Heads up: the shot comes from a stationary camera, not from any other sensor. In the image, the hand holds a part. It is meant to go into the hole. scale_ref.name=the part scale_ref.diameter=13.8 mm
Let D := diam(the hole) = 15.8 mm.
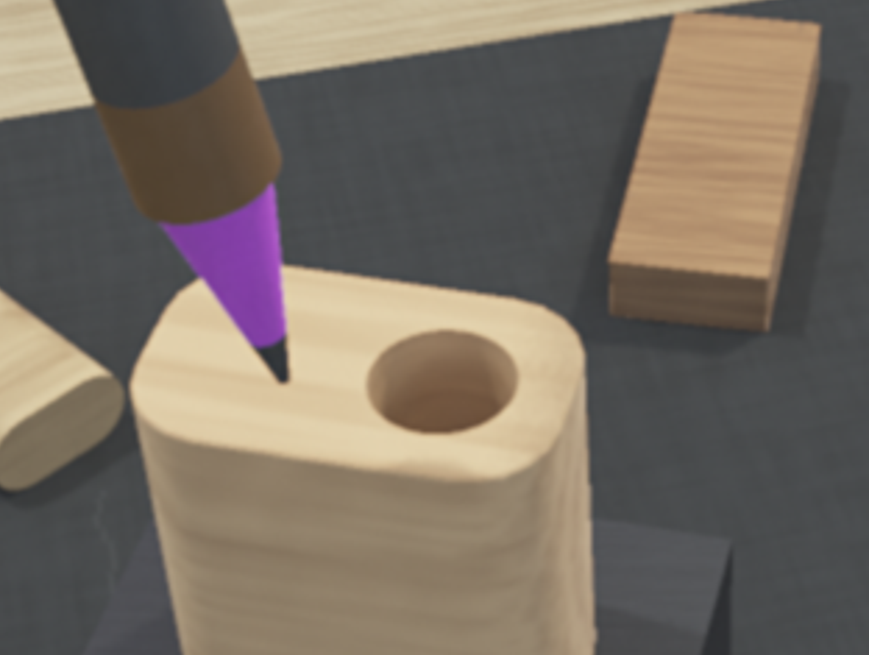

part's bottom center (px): (284, 380)
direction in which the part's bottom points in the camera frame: [0.16, 0.74, 0.66]
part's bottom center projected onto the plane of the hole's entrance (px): (295, 460)
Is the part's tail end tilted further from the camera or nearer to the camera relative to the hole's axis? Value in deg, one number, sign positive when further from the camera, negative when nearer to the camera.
3
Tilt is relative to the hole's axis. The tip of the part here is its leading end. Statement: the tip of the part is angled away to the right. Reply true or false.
true
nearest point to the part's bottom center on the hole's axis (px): (435, 301)
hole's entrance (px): (442, 381)
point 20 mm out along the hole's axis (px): (429, 233)
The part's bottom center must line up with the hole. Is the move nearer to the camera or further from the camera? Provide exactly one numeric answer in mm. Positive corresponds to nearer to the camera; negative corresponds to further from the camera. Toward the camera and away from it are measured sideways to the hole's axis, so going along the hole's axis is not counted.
-9.0
